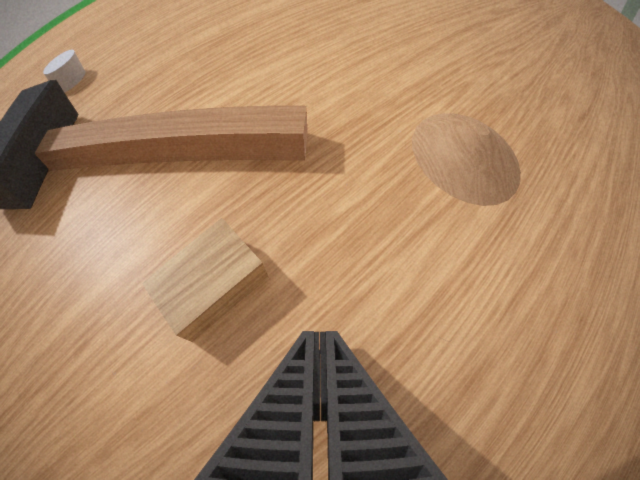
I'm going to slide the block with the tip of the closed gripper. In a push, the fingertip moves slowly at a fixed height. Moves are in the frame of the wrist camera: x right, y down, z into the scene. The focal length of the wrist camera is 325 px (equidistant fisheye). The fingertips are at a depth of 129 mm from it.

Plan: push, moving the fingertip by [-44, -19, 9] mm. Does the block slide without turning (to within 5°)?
Yes.
